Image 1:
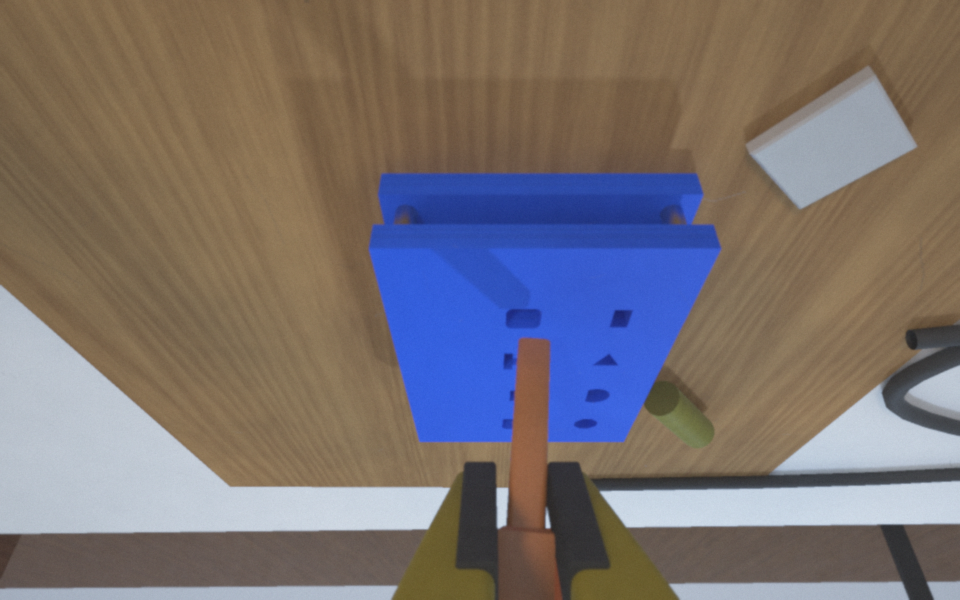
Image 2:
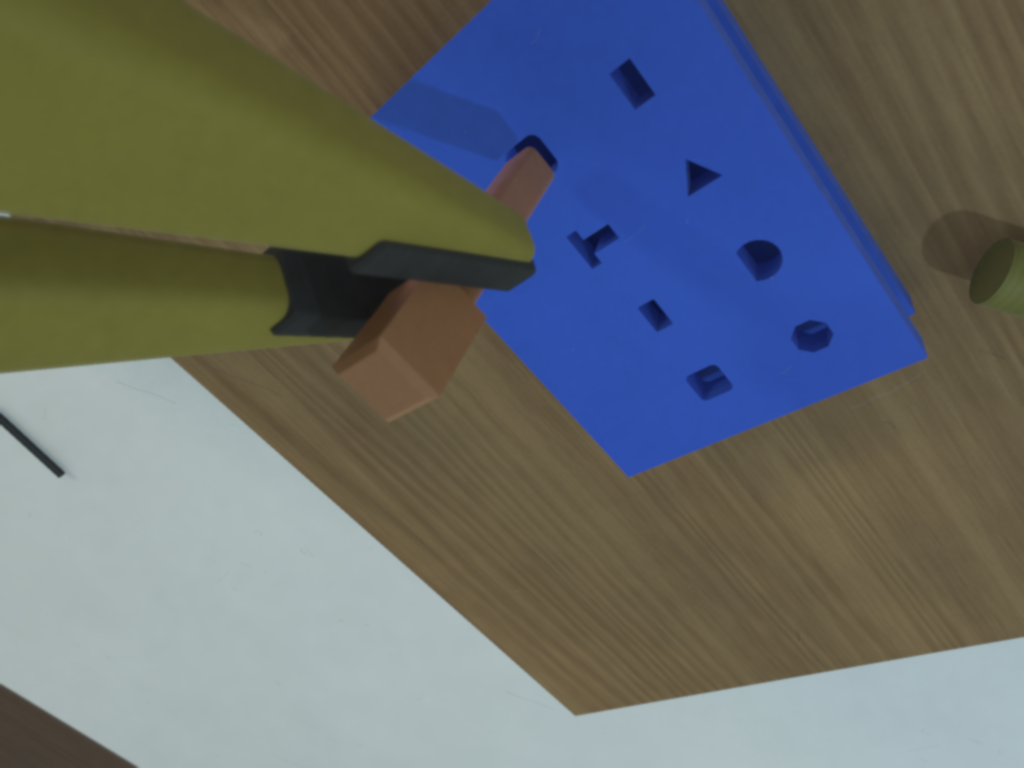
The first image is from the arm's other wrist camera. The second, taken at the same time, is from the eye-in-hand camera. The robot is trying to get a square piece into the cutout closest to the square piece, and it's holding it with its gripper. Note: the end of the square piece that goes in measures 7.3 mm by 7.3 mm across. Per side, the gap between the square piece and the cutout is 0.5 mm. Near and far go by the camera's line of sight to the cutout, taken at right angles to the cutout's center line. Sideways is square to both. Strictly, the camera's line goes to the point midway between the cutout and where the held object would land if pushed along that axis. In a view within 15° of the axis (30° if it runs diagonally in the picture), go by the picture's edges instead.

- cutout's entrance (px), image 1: (523, 319)
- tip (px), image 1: (533, 346)
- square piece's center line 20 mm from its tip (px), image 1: (530, 428)
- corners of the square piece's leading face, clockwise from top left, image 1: (518, 336), (551, 338), (548, 355), (517, 353)
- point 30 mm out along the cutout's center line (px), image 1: (528, 440)
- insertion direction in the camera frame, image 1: [0.00, -0.81, 0.59]
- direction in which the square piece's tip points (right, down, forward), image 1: [0.09, -0.80, 0.59]
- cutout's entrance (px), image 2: (531, 161)
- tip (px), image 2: (529, 171)
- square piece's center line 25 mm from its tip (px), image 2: (480, 243)
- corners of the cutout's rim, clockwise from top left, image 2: (500, 156), (533, 130), (562, 166), (529, 190)
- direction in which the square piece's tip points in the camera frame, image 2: [0.32, -0.64, 0.70]
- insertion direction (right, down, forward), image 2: [0.25, -0.61, 0.75]
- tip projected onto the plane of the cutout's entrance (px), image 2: (539, 154)
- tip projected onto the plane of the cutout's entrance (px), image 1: (532, 318)

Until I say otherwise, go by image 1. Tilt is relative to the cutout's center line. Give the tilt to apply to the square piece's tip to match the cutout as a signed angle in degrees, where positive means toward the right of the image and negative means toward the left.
-5°

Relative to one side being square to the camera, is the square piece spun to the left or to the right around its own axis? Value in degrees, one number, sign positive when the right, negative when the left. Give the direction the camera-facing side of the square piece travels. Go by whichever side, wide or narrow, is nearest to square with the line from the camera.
+2

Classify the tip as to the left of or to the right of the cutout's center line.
right

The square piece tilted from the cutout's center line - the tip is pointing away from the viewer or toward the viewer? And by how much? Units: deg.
away, 1°
